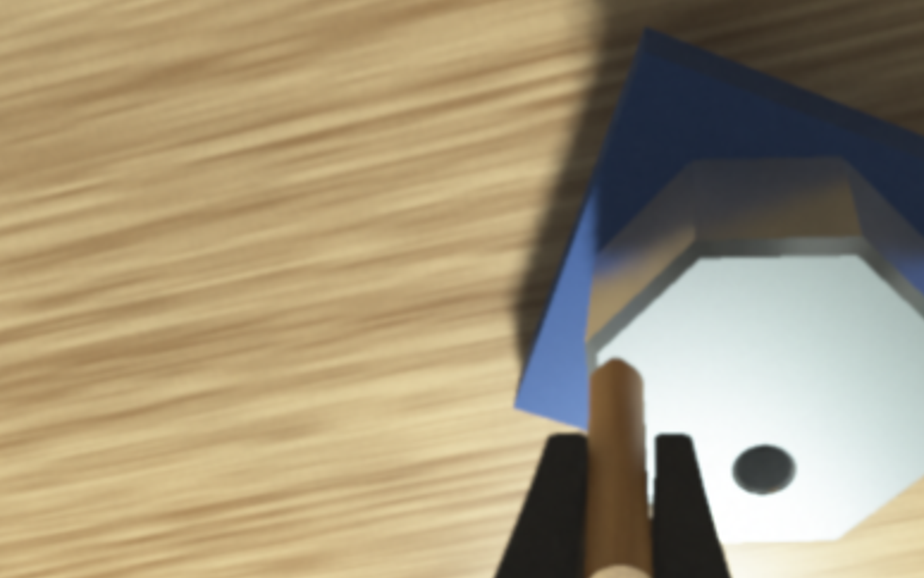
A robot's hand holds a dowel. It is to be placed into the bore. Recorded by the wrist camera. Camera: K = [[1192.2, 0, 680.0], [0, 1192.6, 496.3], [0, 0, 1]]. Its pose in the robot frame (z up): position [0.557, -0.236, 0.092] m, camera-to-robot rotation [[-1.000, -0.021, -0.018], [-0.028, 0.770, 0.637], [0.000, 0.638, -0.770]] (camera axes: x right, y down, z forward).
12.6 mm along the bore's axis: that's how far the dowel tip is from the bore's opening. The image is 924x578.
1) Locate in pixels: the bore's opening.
(763,470)

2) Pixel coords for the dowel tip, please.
(616,367)

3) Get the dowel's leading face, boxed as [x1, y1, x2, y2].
[603, 356, 628, 378]

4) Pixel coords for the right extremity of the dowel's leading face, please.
(628,366)

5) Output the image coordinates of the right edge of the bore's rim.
(792,469)

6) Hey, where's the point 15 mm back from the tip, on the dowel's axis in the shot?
(617,462)

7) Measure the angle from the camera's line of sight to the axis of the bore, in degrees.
38.5

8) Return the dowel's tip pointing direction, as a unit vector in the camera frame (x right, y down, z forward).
[-0.05, -0.61, 0.79]

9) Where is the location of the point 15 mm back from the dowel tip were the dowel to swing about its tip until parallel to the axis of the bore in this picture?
(608,467)

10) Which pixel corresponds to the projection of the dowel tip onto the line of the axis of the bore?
(770,545)

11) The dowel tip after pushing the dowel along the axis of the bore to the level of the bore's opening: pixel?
(621,298)

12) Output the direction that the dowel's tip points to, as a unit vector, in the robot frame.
[0.05, 0.03, -1.00]

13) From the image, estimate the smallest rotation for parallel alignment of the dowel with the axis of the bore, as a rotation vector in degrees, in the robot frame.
[-2, 3, 0]

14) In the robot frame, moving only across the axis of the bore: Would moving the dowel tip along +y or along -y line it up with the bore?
+y

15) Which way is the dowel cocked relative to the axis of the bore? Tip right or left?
left

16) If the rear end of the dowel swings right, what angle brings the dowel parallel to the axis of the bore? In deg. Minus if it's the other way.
-3.0

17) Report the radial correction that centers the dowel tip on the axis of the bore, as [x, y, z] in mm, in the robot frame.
[-16.0, 21.8, 0.0]

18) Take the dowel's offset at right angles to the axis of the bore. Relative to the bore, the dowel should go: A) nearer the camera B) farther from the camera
B

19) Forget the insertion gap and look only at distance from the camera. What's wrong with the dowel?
Too close to the camera.

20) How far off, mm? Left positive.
14.9 mm

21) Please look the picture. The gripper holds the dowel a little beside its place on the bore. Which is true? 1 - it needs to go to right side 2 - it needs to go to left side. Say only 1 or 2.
1
